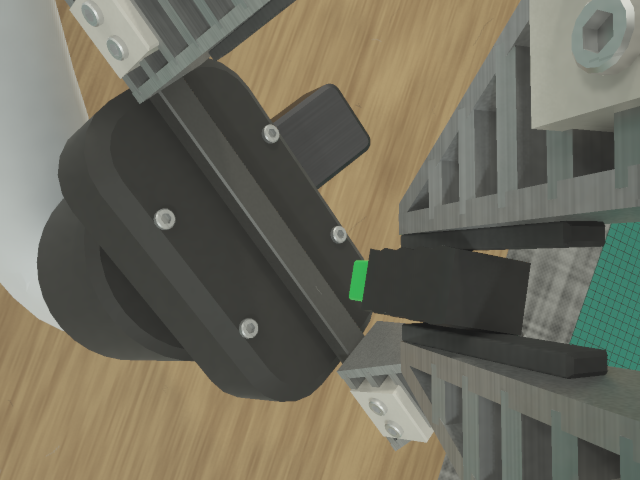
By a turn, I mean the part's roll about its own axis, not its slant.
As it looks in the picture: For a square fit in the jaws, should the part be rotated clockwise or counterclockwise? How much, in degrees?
counterclockwise, 10.2 deg
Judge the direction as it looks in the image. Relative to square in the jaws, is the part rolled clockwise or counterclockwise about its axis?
clockwise
